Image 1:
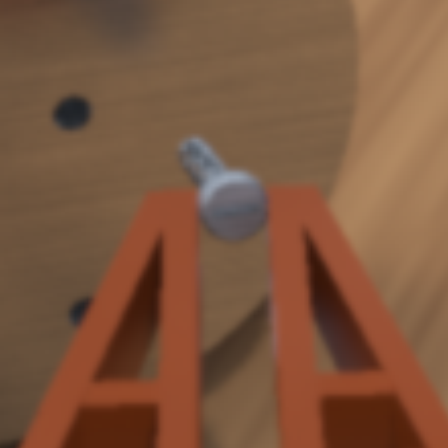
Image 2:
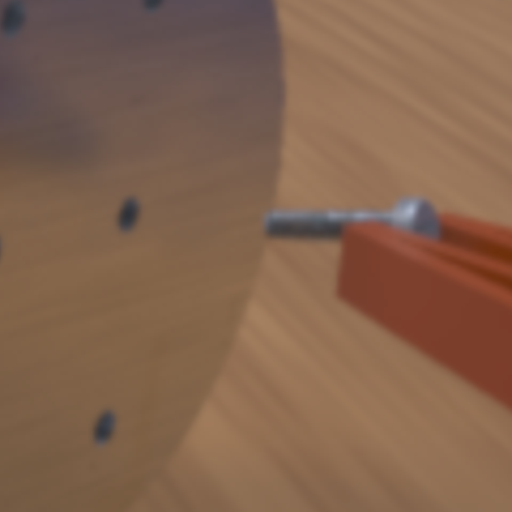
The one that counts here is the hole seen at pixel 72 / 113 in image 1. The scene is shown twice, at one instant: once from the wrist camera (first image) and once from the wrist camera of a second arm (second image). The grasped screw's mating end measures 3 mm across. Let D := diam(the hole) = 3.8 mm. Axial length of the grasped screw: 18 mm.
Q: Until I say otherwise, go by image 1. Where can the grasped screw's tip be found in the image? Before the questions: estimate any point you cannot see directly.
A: (193, 153)

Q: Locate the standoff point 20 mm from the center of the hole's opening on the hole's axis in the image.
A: (121, 224)

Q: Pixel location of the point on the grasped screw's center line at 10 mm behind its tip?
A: (216, 184)

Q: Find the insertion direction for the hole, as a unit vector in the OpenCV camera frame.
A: [-0.32, -0.48, 0.82]

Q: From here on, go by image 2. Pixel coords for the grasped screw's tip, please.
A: (272, 225)

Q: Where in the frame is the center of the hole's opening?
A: (128, 214)

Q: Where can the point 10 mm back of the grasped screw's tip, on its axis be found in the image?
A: (356, 226)

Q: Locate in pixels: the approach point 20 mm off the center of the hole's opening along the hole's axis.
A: (297, 268)

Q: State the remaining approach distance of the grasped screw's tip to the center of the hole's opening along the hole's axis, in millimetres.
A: 11 mm

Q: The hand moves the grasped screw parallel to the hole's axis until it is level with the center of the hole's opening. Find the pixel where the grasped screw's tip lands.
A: (178, 196)

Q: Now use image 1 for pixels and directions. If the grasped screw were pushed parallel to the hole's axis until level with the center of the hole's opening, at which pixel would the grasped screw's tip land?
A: (162, 94)

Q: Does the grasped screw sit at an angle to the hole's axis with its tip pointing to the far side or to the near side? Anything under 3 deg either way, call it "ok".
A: Far side

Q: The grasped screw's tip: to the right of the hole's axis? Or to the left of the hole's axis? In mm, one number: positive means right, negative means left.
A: 8

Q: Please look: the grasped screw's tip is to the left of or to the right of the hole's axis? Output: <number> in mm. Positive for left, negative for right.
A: -8

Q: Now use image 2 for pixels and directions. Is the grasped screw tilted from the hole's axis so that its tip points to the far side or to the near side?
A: Far side

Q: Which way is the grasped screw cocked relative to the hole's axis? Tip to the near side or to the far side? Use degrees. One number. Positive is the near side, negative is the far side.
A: -7.4
